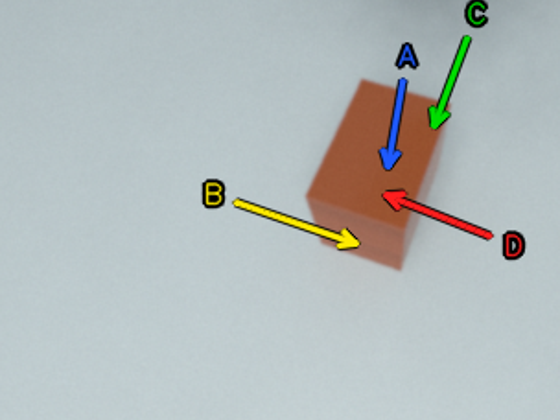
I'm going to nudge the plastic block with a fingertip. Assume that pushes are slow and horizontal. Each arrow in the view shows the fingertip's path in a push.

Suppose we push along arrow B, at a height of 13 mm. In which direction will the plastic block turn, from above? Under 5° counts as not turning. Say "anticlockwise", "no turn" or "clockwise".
anticlockwise
